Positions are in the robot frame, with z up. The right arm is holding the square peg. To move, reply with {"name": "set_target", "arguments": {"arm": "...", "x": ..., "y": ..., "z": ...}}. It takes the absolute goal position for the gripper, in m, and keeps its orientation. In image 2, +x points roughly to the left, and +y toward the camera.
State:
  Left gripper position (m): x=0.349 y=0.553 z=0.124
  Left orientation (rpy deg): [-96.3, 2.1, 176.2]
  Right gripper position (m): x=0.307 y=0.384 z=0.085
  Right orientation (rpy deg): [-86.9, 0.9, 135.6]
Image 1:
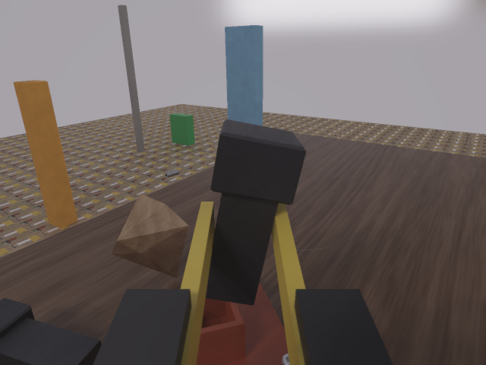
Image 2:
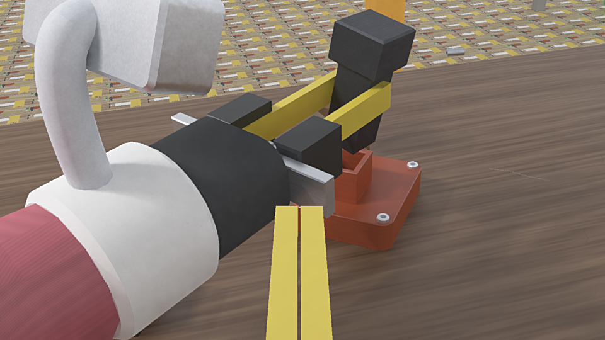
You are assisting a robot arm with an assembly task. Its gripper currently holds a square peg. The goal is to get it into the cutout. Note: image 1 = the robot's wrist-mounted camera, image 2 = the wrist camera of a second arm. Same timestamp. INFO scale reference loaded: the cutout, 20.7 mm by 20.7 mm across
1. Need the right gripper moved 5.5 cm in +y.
{"name": "set_target", "arguments": {"arm": "right", "x": 0.307, "y": 0.439, "z": 0.085}}
